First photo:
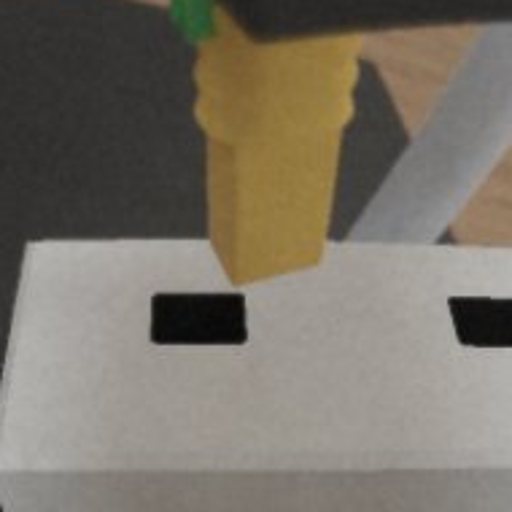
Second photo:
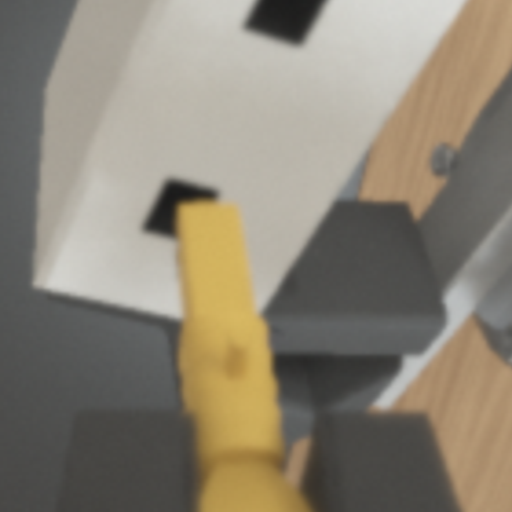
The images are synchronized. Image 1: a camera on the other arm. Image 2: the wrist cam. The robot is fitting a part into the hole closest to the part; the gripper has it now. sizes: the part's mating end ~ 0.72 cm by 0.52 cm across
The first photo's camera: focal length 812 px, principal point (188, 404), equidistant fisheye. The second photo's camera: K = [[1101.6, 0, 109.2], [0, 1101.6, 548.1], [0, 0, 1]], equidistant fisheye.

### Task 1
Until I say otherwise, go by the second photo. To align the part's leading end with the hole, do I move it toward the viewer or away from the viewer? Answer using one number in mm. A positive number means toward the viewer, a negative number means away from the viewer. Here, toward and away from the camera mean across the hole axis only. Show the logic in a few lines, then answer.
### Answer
The second photo: tip at (206, 231), hole at (180, 211)
The first photo: tip at (264, 252), hole at (198, 317)
Let g be the gap along the axis, d the offset away from the second photo's camera, and s the offset to the right in the second photo
s ≈ 2.3 mm
In the second photo it looks 1.9 mm out along the axis: 0.68 g + 0.74 d - 0.01 s = 1.9
In the first photo it looks 4.8 mm out along the axis: 0.67 g - 0.32 d - 0.67 s = 4.8
Solving: g = 7.4 mm, d = -4.2 mm
Answer: -4.2

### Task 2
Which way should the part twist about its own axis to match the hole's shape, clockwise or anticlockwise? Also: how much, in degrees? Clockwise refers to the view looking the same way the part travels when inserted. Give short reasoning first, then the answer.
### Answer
Across its tip, its midline runs from (176, 231) to (235, 230)
Matched to the hole, that would run from (178, 225) to (233, 237)
So it's rolled about 19° anticlockwise
Answer: Clockwise, 19°

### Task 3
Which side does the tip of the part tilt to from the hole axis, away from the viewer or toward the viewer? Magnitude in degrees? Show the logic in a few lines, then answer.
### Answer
If it were straight, the part would be seen about 44° from end-on
It's seen about 46° from end-on
Its rear end leans 46 - 44 = 2° away from the viewer, so its tip points toward the viewer
Answer: Toward, 2°
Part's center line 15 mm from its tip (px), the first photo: (275, 83)
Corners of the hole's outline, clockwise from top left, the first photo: (153, 293), (243, 293), (246, 343), (151, 343)
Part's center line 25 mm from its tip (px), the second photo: (238, 472)
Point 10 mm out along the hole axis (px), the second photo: (184, 286)
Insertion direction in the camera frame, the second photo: [0.00, -0.87, 0.50]
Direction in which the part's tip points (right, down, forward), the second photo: [-0.05, -0.88, 0.46]
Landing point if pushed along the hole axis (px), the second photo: (201, 176)
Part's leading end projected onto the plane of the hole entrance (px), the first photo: (258, 320)
